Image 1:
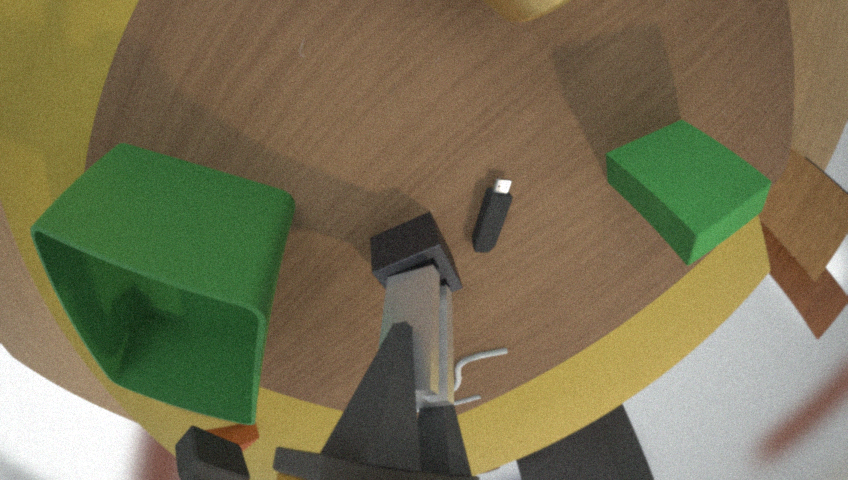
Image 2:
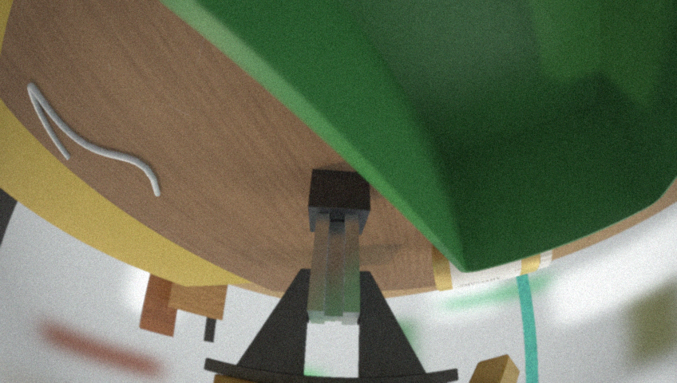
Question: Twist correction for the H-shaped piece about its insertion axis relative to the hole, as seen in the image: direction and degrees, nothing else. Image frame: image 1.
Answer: clockwise 3°
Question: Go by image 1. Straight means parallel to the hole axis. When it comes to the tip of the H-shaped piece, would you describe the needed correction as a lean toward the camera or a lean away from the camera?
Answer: Away
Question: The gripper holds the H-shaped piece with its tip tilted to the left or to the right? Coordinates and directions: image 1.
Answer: The tip is tilted to the right.
